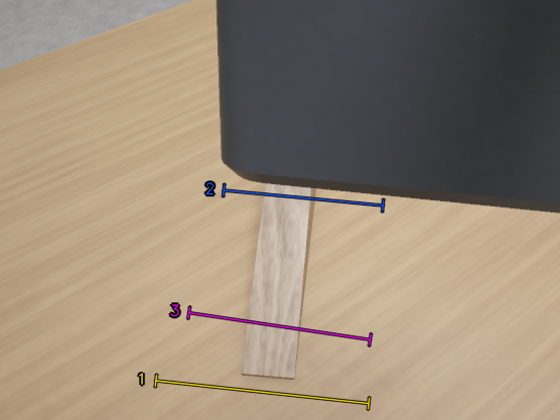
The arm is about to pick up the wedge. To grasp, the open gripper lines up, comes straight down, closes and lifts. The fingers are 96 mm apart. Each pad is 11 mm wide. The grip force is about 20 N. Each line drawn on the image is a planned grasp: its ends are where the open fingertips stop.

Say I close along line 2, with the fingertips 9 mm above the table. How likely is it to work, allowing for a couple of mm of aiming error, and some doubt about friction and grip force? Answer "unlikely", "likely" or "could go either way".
likely
